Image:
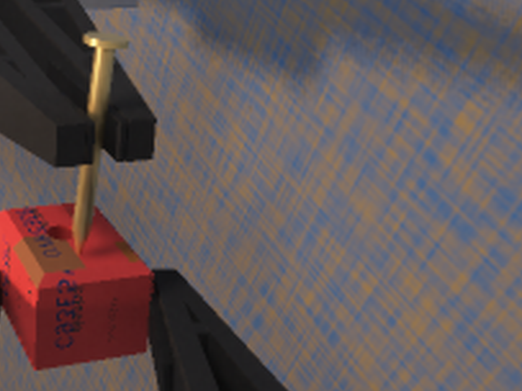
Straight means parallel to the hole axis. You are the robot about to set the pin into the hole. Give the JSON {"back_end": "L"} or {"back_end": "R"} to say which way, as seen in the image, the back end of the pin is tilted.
{"back_end": "R"}
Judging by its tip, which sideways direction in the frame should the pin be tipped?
Right
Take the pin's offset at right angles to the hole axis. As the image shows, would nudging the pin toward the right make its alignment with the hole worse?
Yes
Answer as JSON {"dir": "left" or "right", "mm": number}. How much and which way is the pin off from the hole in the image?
{"dir": "right", "mm": 2.7}
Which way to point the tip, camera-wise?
Away from the camera.
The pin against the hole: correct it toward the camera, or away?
away
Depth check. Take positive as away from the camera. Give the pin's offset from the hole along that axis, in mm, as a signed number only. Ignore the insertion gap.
-8.0
